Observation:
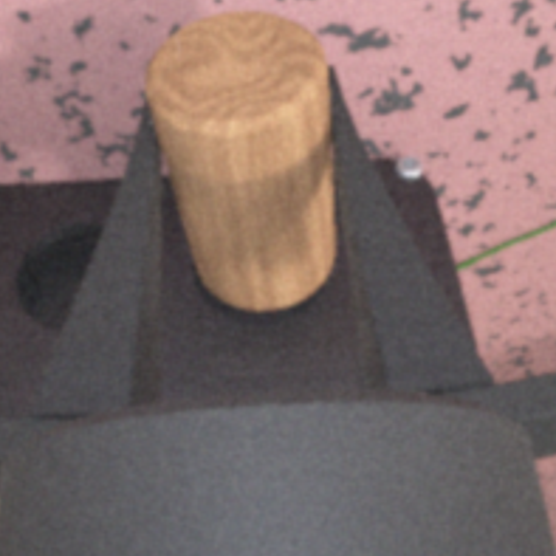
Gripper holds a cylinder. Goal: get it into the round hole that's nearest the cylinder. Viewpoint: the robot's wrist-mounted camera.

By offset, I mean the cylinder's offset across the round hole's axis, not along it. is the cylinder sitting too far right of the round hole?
yes
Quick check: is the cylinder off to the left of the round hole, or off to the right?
It's off to the right.
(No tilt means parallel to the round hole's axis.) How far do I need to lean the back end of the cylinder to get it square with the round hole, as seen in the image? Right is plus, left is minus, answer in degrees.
2.2°
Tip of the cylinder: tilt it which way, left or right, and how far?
2.2° to the left
